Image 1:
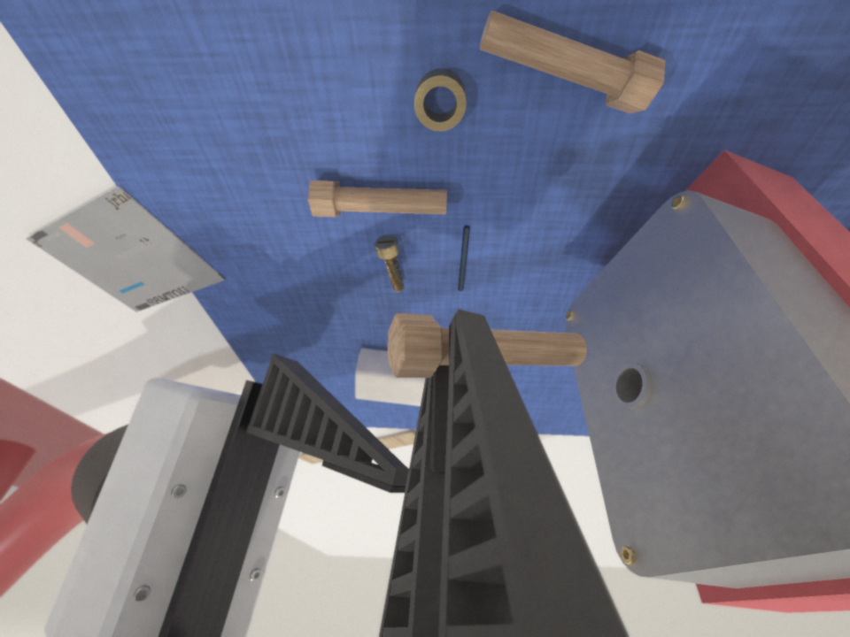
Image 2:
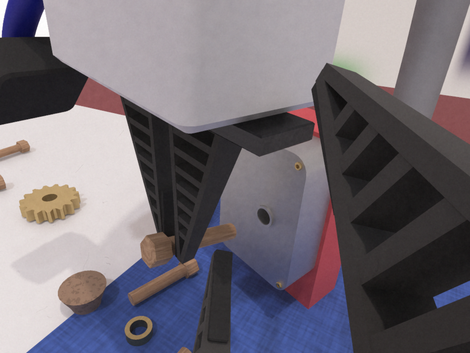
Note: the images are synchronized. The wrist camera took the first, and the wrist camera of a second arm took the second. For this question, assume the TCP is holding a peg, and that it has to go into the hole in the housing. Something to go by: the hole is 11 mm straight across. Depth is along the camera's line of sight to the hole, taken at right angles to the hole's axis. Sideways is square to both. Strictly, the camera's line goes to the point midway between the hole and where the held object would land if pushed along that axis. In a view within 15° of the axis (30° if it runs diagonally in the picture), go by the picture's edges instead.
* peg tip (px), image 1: x=574, y=349
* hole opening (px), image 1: x=628, y=385
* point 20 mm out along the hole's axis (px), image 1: x=572, y=371
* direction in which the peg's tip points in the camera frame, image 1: [0.94, 0.05, 0.34]
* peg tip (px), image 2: x=230, y=231
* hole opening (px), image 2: x=263, y=216
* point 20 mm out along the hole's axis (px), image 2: x=239, y=228
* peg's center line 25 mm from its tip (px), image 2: x=197, y=239
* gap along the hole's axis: 21.7 mm
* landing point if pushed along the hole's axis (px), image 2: x=257, y=218
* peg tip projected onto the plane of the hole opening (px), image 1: x=636, y=365

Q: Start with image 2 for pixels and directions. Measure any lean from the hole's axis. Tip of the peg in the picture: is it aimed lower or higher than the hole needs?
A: lower

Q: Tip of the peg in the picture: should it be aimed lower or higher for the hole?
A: higher

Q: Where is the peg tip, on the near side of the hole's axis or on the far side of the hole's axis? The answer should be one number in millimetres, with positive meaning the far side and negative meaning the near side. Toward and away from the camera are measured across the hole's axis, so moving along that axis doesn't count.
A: +6.6

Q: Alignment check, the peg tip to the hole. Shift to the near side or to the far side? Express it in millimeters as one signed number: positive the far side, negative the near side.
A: -6.6

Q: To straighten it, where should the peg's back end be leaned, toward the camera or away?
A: It should be leaned away from the camera.

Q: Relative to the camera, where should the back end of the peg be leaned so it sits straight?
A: Away from the camera

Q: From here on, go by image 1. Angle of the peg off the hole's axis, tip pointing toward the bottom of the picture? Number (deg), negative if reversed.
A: -11

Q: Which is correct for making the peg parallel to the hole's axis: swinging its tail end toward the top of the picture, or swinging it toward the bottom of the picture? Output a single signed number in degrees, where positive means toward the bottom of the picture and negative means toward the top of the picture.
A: -11
